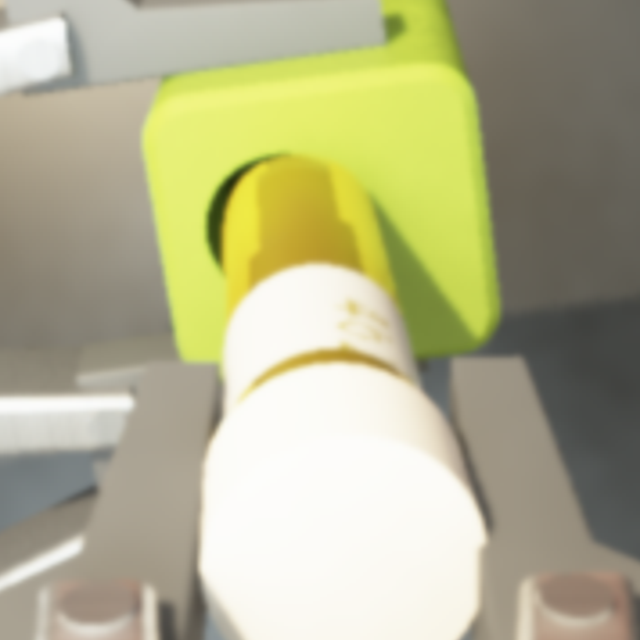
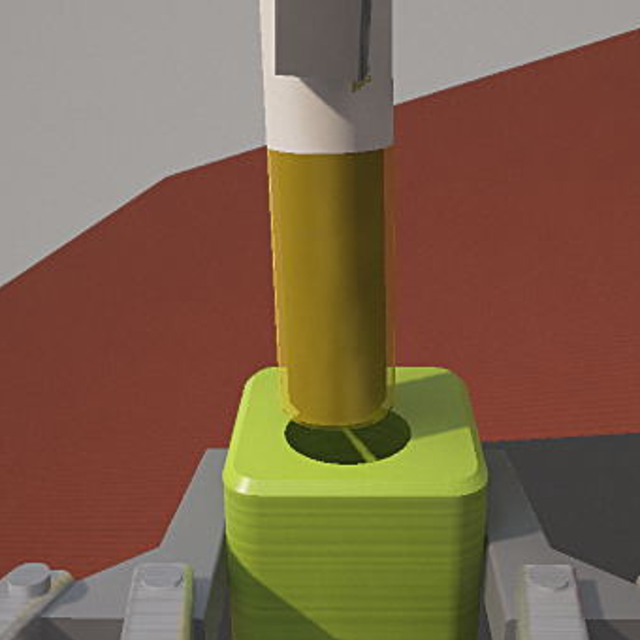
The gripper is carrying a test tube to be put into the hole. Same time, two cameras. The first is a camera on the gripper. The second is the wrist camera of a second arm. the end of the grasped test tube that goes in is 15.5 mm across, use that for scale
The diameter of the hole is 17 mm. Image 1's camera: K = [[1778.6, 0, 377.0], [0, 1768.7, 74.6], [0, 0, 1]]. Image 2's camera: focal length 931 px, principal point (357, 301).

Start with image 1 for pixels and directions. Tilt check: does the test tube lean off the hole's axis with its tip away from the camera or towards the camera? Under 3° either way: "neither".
neither
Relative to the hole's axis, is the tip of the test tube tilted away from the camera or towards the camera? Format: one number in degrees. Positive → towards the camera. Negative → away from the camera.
-2
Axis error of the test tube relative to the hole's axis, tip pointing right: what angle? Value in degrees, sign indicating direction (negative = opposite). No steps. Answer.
-3
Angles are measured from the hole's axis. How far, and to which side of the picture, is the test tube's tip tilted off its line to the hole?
3° to the left
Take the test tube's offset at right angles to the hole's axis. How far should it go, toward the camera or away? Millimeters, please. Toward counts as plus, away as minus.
-1.7 mm
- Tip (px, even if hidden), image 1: (300, 222)
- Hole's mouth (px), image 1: (284, 228)
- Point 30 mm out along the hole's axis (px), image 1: (276, 344)
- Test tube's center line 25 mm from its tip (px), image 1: (311, 308)
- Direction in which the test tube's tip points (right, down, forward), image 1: [-0.08, -0.23, 0.97]
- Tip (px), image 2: (338, 407)
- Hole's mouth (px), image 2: (348, 431)
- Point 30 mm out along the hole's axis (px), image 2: (348, 215)
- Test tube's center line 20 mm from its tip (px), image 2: (333, 264)
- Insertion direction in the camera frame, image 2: [0.00, 0.93, 0.36]
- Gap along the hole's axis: 2.6 mm
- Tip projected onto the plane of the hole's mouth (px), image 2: (338, 424)
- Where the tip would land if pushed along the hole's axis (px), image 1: (300, 213)
